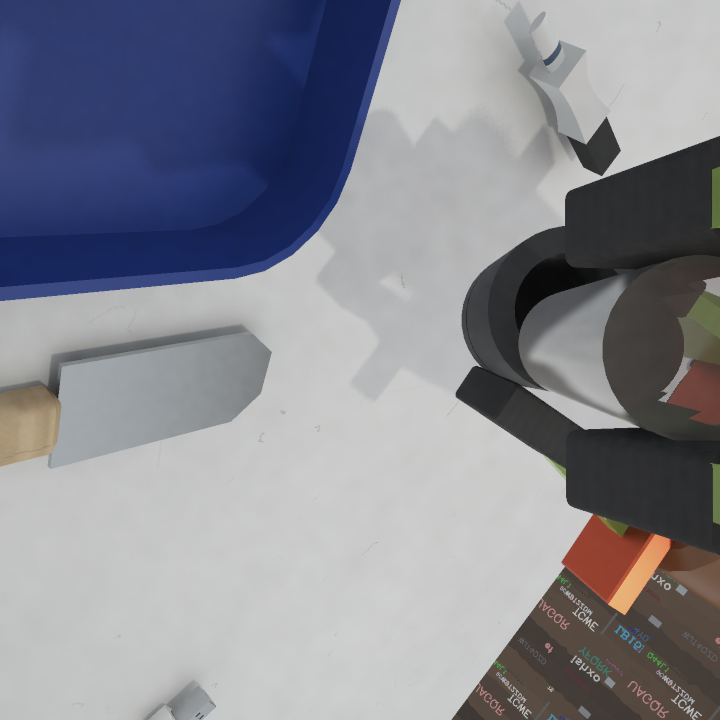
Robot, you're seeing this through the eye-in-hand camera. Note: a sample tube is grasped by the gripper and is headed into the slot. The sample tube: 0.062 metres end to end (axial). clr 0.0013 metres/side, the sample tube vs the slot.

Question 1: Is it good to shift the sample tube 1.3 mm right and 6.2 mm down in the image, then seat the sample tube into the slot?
No. That move goes the wrong way. Swing the sample tube's back end 4 degrees right, pivoting on its leading end. Move the sample tube 1.3 mm right and 6.2 mm up in the image. Then push it straight in.
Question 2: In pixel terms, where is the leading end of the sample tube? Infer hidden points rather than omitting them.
(570, 343)
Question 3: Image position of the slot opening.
(572, 309)
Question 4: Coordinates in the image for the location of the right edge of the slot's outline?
(630, 309)
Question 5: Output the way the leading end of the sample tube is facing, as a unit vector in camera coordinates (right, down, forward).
[0.07, -0.03, 1.00]
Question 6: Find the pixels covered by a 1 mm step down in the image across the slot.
5.5
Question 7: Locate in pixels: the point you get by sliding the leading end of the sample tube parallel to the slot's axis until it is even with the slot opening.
(565, 343)
